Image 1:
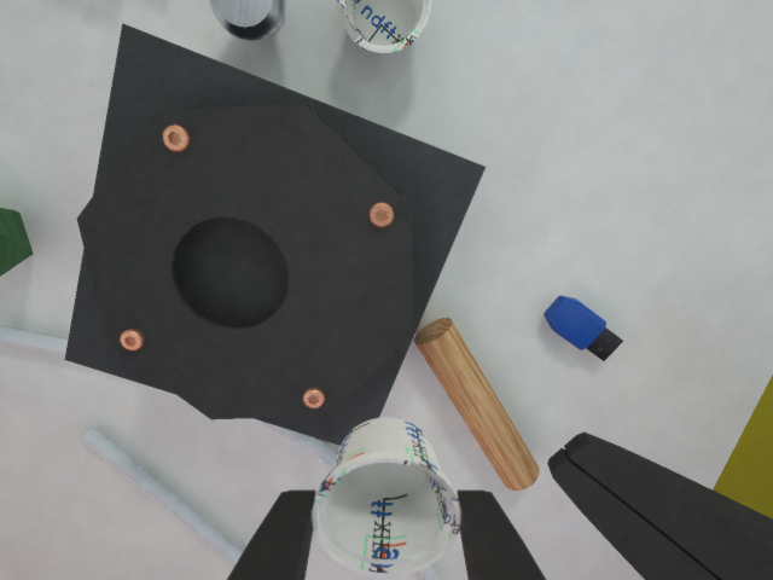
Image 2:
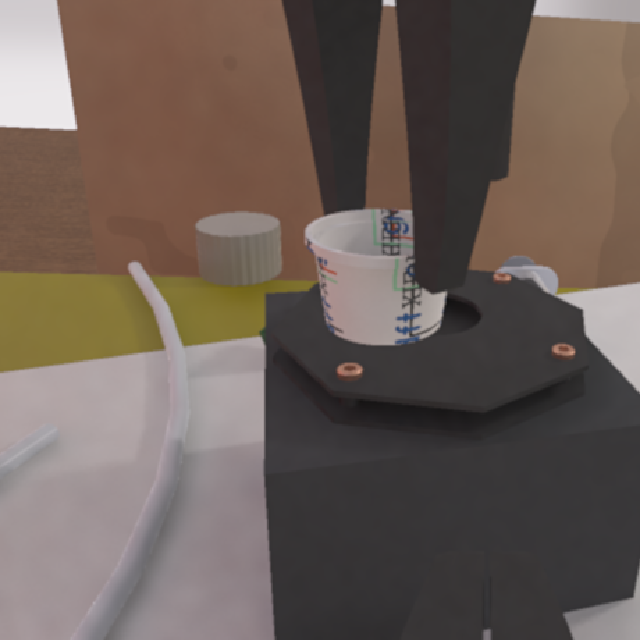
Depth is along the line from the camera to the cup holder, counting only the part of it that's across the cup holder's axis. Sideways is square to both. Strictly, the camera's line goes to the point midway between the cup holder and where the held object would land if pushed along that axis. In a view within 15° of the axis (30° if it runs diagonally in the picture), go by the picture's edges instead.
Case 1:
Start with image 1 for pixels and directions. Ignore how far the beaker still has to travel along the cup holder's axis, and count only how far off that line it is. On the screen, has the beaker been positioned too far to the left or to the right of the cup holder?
It has been positioned too far to the right.
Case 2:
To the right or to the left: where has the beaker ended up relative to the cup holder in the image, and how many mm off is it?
To the right, 52.7 mm
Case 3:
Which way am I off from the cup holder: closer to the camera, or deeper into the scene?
Deeper into the scene.
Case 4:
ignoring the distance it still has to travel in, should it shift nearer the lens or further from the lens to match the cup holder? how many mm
nearer the lens, 21.7 mm
